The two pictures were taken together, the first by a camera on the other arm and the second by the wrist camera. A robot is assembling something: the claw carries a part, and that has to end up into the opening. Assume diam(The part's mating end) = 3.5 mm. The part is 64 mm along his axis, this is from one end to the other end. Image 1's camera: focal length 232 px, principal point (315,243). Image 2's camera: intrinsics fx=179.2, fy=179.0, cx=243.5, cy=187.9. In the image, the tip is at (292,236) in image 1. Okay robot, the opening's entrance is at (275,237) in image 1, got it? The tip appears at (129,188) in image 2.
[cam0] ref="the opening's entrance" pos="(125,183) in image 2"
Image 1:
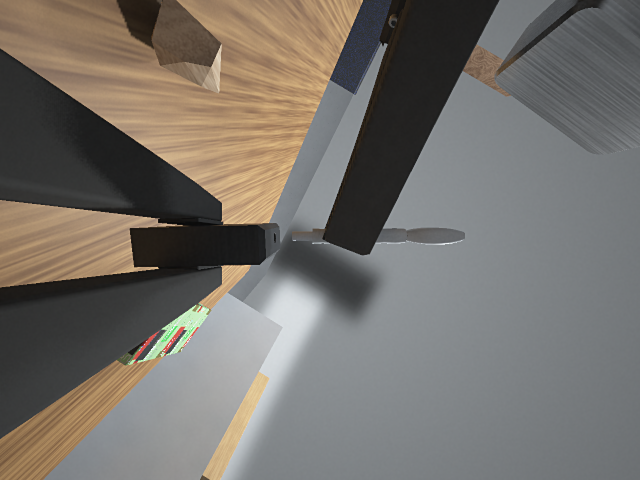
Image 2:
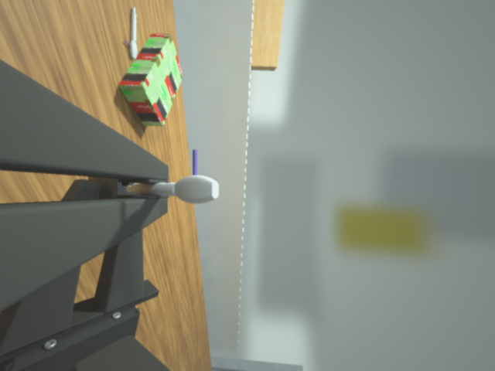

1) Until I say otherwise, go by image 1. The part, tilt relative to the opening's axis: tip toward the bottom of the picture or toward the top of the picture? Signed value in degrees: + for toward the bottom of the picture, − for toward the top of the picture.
-1
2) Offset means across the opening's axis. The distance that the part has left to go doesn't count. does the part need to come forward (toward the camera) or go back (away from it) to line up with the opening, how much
back, 2.8 mm
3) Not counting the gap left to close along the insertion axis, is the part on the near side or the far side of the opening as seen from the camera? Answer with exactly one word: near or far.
near
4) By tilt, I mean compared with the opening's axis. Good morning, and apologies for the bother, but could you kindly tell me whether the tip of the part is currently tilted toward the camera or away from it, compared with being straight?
Toward
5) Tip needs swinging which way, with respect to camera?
Away from the camera.
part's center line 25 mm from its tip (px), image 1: (357,235)
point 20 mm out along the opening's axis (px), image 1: (325,236)
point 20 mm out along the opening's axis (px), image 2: (142,184)
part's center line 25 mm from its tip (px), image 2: (154,189)
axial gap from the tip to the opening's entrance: 7.3 mm
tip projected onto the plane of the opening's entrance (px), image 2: (123,188)
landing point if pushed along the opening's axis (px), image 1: (273,236)
